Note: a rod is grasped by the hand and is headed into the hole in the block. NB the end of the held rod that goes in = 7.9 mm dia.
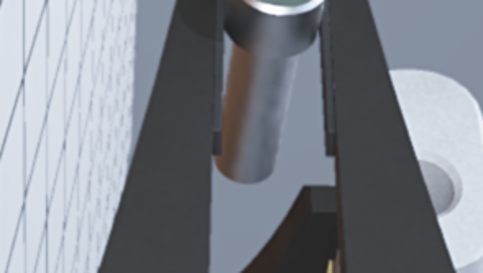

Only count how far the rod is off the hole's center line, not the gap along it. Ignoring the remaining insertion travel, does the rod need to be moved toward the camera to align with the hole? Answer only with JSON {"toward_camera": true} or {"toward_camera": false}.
{"toward_camera": false}

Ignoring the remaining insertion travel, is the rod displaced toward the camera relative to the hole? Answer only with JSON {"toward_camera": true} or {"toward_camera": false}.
{"toward_camera": true}

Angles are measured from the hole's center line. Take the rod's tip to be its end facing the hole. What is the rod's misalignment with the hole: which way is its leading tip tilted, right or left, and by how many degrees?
Left, 6 degrees

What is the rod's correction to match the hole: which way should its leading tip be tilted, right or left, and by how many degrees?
Right, 6 degrees

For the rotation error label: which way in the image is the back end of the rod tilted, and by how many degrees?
Right, 6°

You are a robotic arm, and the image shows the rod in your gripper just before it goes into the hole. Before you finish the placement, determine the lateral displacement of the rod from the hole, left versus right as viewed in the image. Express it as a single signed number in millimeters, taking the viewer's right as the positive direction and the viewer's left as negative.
-22 mm

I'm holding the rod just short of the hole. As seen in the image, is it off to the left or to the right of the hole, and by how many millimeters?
To the left, 22 mm

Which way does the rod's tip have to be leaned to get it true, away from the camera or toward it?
Away

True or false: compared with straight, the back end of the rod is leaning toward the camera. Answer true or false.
false
